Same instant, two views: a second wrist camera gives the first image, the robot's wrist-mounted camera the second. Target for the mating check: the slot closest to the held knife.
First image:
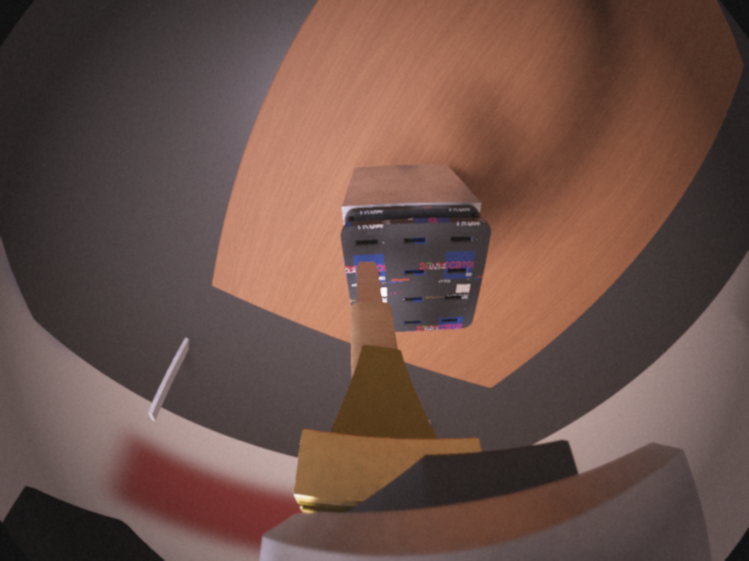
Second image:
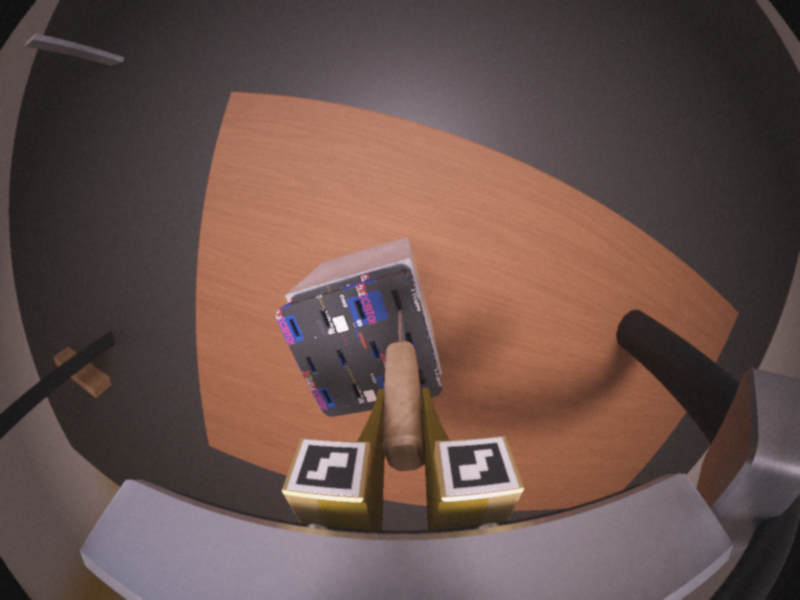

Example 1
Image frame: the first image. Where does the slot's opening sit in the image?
[367, 243]
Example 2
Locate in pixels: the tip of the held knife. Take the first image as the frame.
[366, 261]
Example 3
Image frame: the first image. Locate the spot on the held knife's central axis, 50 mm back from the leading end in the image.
[371, 322]
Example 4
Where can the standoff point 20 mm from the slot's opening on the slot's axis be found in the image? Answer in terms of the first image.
[366, 258]
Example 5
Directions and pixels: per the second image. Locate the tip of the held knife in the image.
[401, 316]
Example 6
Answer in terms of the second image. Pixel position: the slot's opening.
[397, 300]
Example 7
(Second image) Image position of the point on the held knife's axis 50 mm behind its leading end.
[402, 368]
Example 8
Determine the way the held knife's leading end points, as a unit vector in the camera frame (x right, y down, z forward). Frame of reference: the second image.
[-0.01, -0.42, 0.91]
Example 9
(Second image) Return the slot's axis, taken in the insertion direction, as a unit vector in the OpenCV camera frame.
[0.00, -0.35, 0.94]
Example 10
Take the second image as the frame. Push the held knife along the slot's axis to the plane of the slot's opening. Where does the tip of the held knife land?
[401, 301]
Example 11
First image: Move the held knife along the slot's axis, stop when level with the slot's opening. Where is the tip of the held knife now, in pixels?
[368, 239]
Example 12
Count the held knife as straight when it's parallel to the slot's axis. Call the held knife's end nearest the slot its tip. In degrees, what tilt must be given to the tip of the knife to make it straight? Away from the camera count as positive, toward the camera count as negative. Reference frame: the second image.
+4°
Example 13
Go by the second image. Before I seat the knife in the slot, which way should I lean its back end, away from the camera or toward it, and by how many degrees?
Toward the camera, by 4 degrees.
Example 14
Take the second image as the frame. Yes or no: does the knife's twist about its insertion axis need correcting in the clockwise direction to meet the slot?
No
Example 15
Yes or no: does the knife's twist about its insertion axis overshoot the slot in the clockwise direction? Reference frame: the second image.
Yes
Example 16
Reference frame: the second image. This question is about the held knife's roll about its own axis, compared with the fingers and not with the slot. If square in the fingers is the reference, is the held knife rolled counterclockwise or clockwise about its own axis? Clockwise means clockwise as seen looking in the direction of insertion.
counterclockwise
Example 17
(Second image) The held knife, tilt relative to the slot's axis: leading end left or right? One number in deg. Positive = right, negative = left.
-1
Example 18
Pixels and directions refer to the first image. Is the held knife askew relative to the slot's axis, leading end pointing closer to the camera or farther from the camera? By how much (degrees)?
0 degrees
